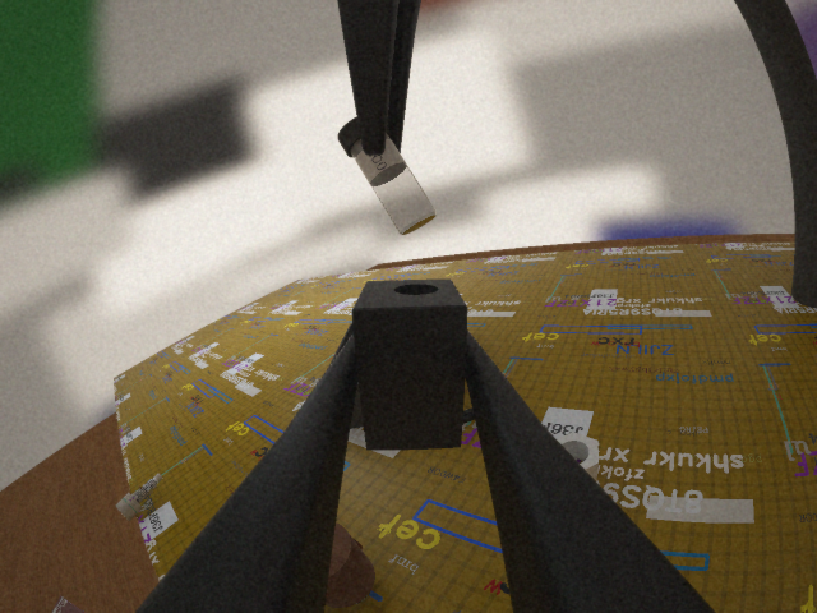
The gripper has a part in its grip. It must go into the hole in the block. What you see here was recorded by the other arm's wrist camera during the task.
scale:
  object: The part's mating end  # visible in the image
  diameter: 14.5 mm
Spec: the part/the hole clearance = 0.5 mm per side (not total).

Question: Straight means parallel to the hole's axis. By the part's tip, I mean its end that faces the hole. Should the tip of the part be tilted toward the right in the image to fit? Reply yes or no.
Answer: no
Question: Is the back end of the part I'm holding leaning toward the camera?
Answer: No.
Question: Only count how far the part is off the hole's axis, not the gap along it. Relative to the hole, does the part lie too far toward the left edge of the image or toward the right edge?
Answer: It lies too far toward the right edge.
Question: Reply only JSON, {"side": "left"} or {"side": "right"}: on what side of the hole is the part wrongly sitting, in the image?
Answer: {"side": "right"}
